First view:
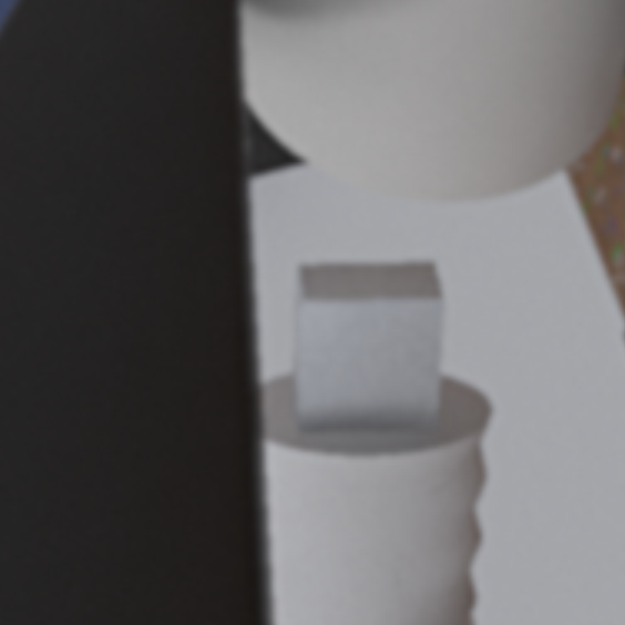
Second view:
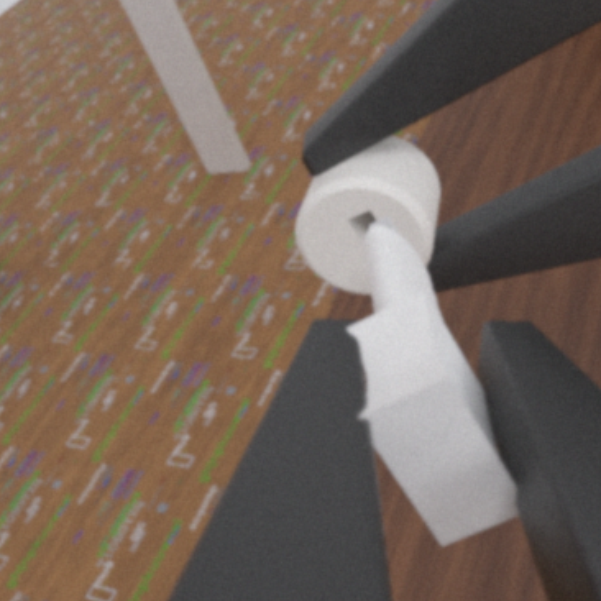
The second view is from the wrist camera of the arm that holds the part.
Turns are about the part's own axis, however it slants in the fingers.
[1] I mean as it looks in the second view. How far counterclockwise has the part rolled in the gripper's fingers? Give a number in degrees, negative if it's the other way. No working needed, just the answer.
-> 31

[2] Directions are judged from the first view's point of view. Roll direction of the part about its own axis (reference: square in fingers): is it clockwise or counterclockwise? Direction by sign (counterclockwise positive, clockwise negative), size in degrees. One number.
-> -31

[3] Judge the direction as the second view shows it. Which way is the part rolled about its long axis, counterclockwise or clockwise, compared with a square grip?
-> Counterclockwise

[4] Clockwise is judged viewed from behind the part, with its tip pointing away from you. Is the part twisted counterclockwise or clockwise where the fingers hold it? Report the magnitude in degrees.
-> 31° counterclockwise
